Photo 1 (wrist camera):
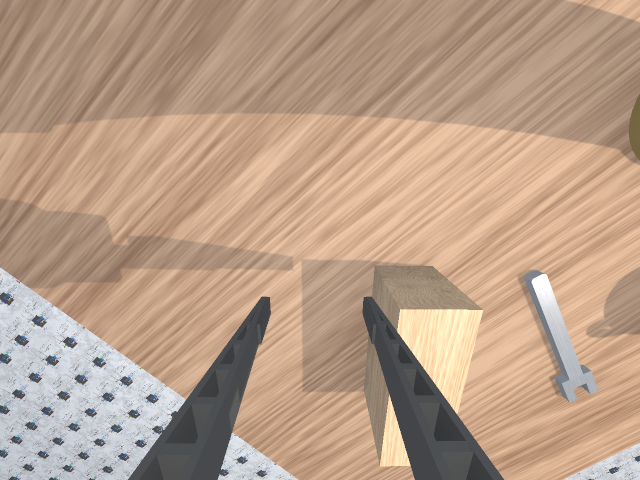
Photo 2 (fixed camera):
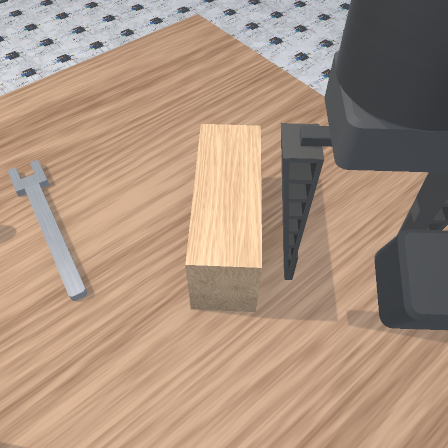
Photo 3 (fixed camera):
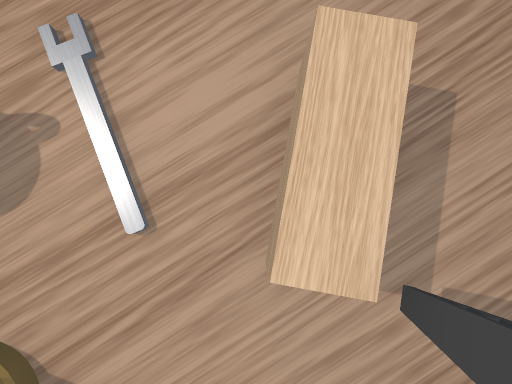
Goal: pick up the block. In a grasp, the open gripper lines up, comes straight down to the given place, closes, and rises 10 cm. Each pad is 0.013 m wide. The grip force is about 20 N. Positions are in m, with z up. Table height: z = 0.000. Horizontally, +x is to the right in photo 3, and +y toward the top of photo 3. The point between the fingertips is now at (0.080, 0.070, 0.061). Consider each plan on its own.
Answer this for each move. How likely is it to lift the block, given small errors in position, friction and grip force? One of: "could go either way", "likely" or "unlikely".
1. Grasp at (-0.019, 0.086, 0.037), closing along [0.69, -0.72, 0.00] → unlikely
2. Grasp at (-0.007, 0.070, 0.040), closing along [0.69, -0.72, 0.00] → unlikely
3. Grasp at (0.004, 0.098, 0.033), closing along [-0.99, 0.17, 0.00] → likely
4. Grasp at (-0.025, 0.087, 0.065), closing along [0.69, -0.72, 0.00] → unlikely
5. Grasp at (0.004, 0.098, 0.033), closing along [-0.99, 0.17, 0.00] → likely
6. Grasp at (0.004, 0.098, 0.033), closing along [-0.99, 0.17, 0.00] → likely
